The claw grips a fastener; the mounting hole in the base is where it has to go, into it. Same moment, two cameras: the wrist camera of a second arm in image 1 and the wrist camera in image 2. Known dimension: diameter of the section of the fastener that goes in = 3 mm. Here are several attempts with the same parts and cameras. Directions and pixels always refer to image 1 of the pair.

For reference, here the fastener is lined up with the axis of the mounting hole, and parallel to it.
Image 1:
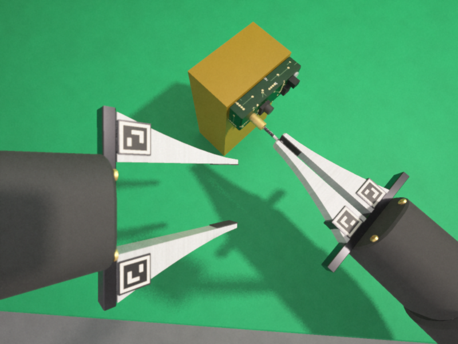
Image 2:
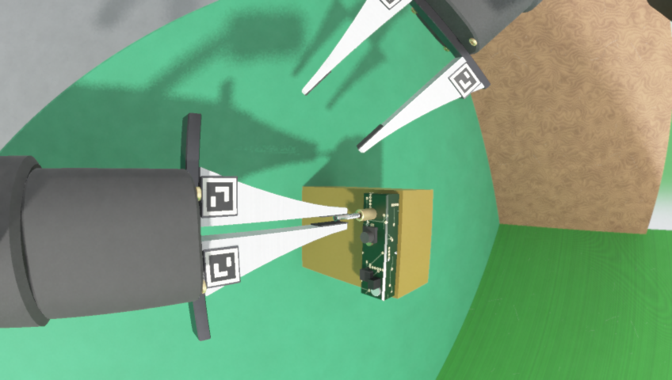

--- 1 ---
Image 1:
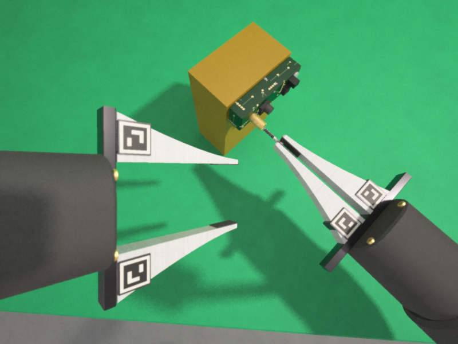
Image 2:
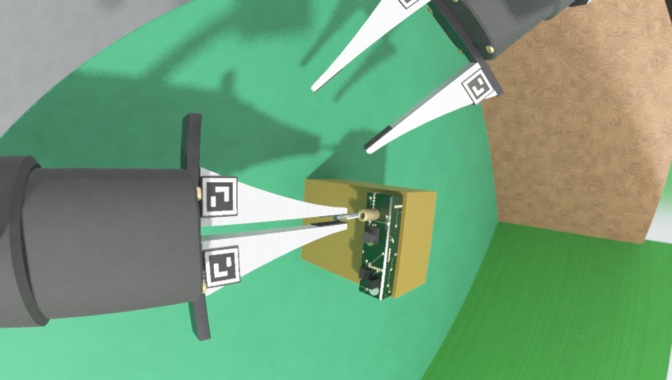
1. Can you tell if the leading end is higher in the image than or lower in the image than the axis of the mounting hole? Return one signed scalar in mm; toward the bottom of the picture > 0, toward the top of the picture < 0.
0.8

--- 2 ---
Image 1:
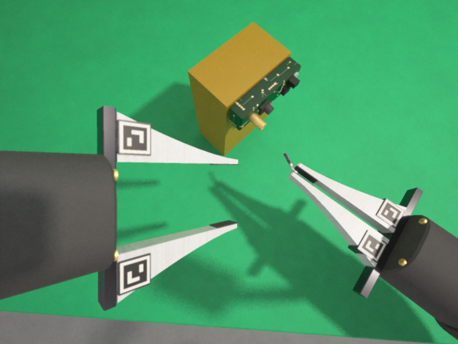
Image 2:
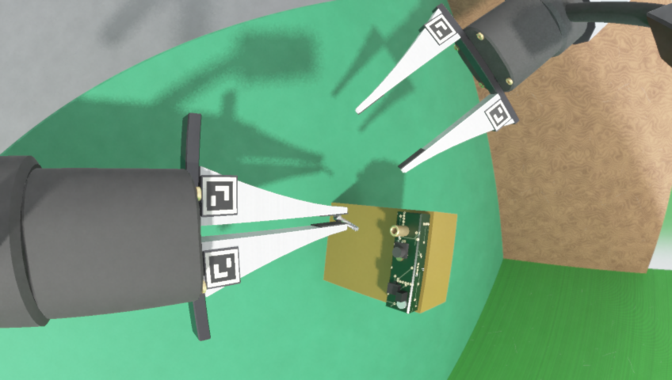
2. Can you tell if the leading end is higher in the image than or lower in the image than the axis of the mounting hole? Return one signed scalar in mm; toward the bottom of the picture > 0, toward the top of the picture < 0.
4.2
